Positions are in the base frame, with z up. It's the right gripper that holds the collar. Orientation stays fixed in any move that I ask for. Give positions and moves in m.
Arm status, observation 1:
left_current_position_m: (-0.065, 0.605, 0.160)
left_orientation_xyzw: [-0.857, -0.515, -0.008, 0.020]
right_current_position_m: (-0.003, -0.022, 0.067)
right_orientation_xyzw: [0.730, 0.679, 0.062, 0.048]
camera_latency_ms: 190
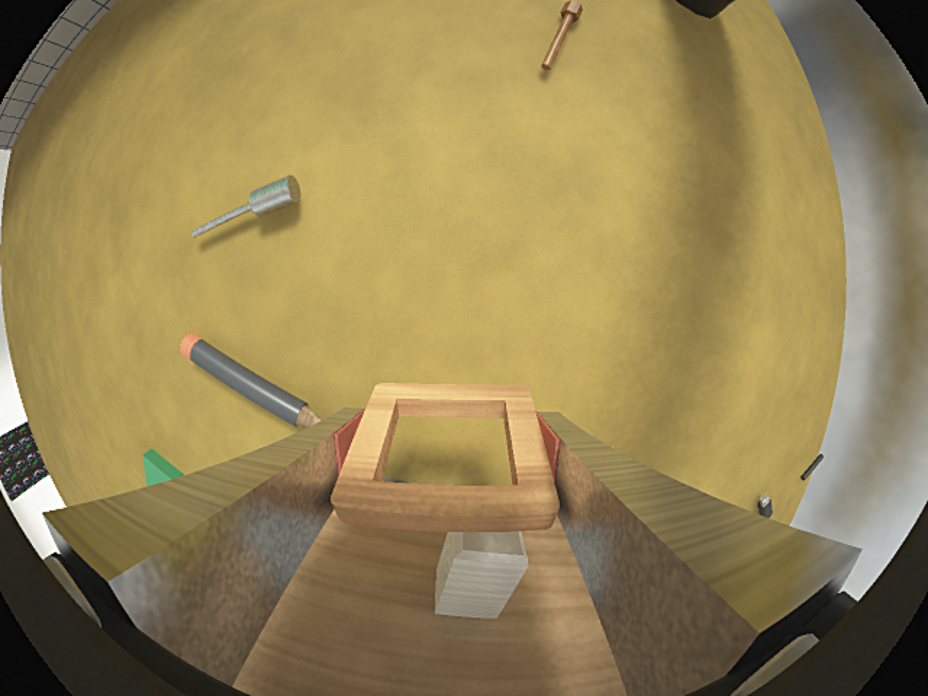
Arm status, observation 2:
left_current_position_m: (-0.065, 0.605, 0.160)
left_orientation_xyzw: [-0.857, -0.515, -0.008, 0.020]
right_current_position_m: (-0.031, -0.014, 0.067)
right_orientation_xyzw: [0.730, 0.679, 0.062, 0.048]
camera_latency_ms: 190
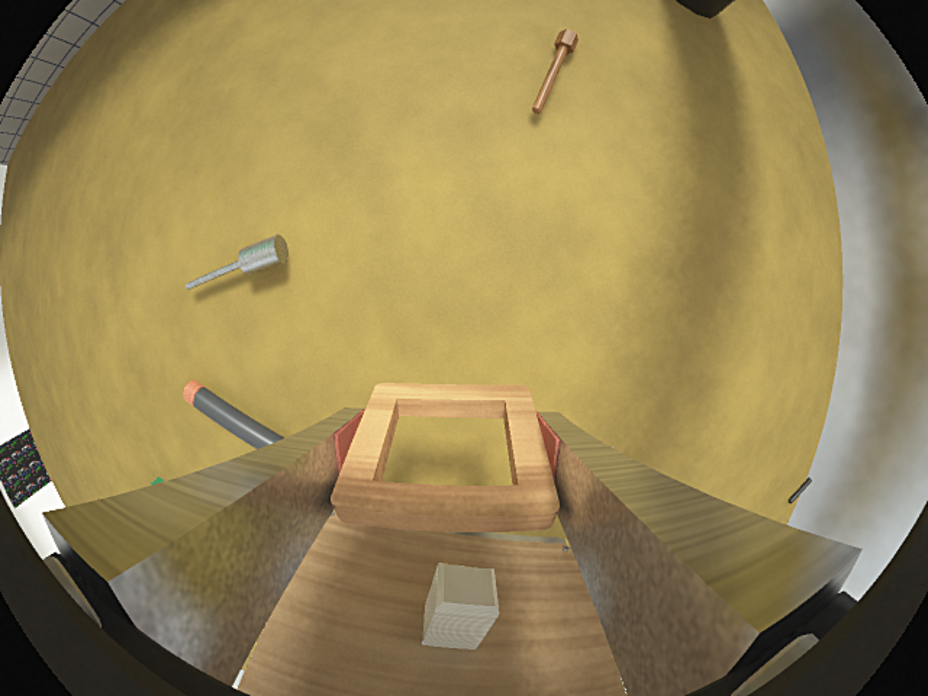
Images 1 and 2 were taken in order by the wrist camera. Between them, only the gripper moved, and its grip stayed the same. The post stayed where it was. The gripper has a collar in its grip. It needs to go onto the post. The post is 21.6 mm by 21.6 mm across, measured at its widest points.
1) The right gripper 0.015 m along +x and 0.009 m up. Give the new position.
(-0.016, -0.014, 0.076)
